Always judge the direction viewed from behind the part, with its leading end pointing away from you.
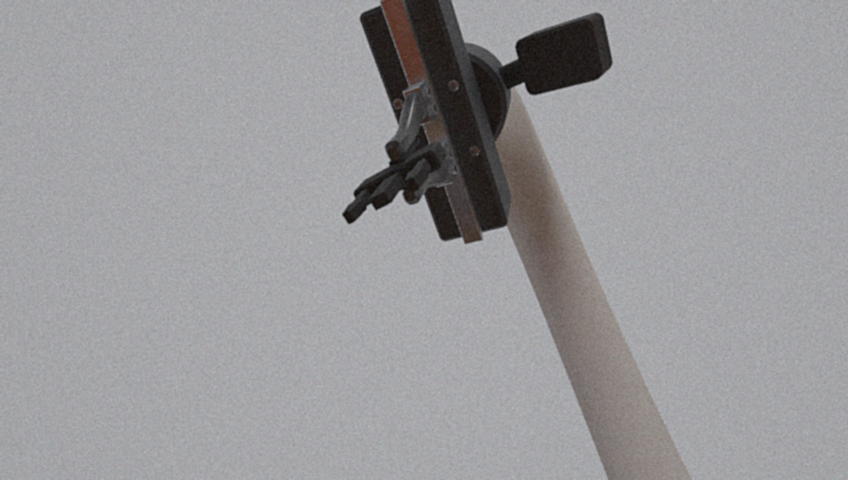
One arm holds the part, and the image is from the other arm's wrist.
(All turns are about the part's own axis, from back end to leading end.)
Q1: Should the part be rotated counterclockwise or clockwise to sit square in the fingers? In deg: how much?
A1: counterclockwise, 11°
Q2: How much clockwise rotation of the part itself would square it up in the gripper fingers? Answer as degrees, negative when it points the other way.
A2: -11
